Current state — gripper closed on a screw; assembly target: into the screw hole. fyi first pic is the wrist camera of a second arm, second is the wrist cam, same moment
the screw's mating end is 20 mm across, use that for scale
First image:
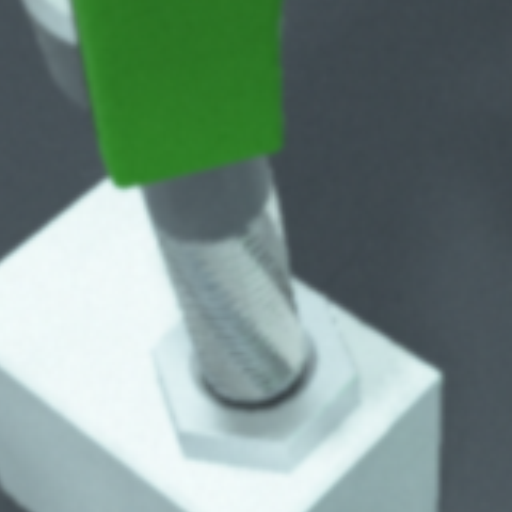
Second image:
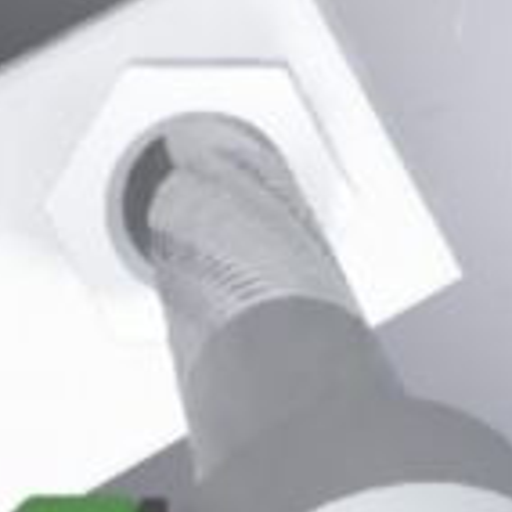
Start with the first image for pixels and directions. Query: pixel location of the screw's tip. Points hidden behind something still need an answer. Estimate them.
(252, 355)
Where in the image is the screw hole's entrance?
(253, 359)
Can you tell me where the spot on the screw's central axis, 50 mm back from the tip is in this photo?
(212, 210)
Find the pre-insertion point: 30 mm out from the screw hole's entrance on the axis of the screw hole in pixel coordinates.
(239, 255)
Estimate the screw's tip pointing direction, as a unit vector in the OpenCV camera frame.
[0.10, 0.50, 0.86]
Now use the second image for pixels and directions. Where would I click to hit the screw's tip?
(226, 221)
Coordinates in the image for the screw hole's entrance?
(201, 205)
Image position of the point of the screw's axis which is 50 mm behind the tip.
(280, 373)
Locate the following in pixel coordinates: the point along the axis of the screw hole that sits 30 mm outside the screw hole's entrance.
(183, 257)
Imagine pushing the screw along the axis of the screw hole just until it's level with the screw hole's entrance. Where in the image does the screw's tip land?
(229, 211)
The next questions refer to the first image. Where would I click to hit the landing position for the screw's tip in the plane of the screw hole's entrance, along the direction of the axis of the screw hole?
(254, 375)
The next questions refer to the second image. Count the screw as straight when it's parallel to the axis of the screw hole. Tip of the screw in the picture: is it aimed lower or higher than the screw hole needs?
higher
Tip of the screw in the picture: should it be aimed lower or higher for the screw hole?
lower
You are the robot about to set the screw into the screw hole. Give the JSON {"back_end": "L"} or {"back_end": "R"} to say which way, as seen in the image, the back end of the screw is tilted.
{"back_end": "R"}
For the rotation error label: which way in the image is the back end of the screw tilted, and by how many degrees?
Right, 9°
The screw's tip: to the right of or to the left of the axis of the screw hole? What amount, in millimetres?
right, 4 mm
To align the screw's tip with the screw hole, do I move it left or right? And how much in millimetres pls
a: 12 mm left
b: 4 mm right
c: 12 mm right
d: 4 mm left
d
